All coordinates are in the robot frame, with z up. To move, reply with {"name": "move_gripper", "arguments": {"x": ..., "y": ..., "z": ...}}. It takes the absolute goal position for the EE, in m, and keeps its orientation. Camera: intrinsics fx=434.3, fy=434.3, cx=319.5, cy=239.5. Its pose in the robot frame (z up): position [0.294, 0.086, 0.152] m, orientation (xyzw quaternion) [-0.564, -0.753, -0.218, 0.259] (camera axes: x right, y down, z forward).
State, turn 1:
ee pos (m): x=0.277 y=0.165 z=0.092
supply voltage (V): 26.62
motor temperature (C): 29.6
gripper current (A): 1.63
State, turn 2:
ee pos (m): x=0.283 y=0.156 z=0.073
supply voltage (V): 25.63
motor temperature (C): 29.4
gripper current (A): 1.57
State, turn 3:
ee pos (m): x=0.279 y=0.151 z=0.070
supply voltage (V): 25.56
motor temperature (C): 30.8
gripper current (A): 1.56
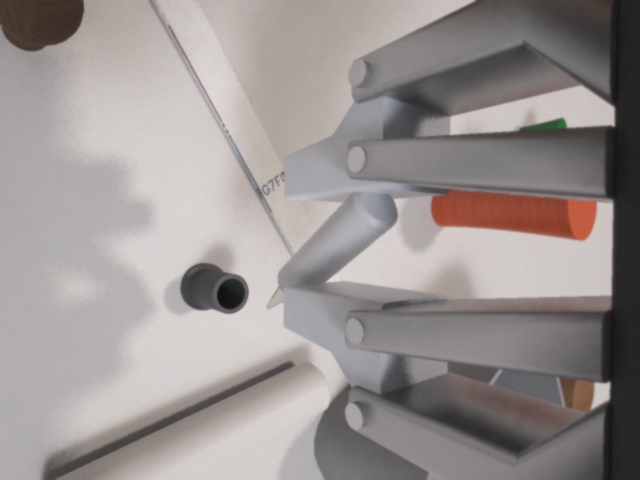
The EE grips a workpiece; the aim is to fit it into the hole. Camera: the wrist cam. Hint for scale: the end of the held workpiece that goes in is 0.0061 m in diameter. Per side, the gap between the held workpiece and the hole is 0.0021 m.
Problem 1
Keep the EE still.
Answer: {"name": "move_gripper", "arguments": {"x": 0.279, "y": 0.151, "z": 0.070}}
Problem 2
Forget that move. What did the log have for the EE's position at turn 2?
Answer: x=0.283 y=0.156 z=0.073
